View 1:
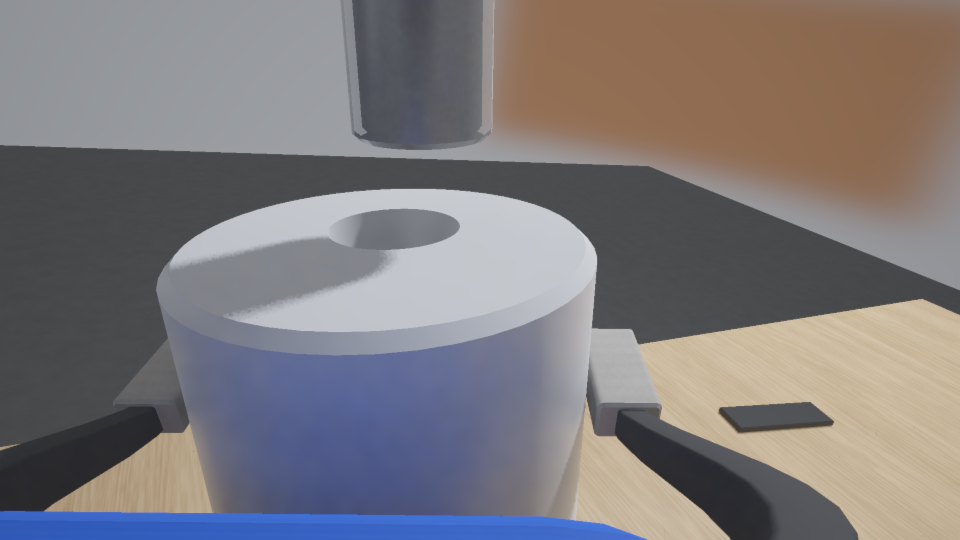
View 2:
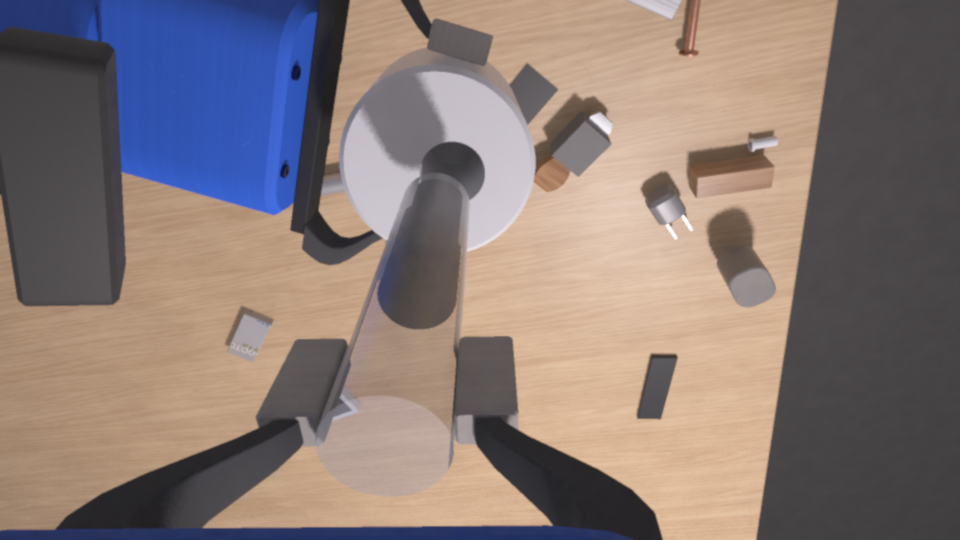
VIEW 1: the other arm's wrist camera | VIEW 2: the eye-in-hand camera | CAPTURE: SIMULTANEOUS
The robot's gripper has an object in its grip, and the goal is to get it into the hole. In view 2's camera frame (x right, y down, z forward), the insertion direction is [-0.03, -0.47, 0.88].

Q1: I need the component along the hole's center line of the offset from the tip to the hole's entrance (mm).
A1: 15.6 mm

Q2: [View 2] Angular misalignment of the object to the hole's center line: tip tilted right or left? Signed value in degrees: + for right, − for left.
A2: +2

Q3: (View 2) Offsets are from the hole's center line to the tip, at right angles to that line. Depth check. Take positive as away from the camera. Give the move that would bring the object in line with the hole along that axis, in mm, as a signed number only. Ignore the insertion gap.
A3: -5.3

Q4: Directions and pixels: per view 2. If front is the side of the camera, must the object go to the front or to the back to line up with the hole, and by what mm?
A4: To the front, 5.3 mm.

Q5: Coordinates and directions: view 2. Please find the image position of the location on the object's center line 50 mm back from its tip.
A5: (420, 280)

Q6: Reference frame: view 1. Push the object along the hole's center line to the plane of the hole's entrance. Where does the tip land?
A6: (427, 233)

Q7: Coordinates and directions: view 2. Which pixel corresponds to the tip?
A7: (436, 204)

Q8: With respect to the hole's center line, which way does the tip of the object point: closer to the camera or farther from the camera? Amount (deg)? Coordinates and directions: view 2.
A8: 0°

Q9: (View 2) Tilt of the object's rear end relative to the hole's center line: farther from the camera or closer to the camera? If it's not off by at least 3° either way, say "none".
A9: none

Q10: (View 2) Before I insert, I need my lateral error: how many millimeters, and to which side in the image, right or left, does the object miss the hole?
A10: 4.3 mm, left

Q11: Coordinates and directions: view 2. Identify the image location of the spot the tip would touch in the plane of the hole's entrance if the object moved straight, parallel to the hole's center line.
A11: (438, 187)

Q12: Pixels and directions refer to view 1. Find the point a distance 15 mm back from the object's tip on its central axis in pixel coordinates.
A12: (419, 29)

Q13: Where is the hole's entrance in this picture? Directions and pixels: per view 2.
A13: (452, 173)

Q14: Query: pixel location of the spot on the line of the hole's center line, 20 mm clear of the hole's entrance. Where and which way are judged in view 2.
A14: (451, 194)

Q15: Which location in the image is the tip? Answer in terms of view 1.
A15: (422, 136)

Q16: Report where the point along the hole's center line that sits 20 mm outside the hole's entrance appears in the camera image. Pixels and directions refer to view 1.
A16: (386, 104)

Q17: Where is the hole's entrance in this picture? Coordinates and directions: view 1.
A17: (394, 227)

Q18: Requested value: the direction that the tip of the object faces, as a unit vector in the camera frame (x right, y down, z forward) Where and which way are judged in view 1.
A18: [-0.01, 0.91, 0.41]

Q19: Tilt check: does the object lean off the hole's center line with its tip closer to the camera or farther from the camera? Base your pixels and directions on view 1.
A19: Farther

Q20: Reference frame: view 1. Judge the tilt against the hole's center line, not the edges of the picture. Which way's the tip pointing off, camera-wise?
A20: Away from the camera.
